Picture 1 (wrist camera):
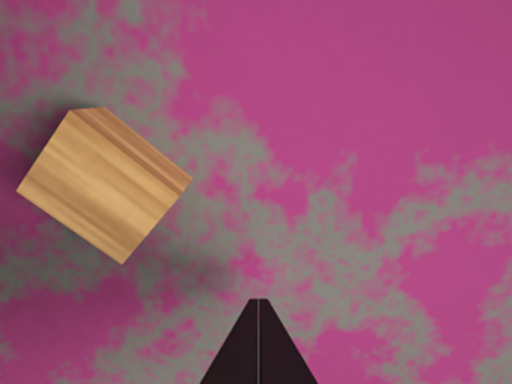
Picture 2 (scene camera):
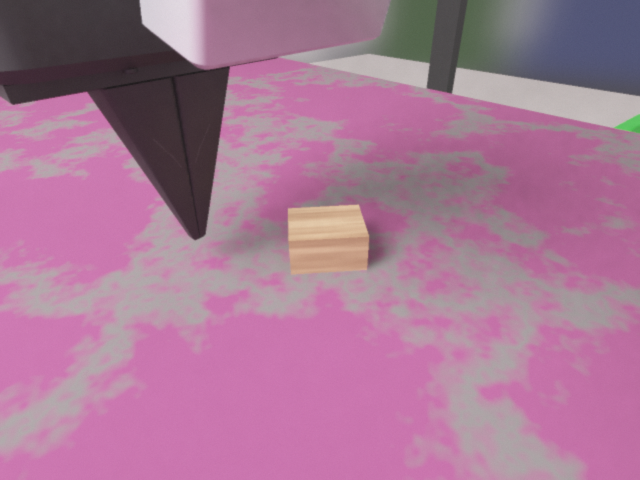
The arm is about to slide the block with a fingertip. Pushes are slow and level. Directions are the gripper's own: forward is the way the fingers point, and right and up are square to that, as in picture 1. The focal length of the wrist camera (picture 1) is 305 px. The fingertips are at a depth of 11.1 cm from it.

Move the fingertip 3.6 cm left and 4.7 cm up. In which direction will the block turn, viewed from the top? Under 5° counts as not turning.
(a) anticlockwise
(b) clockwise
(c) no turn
a

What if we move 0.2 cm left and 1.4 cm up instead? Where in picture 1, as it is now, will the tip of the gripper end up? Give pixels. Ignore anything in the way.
(253, 268)
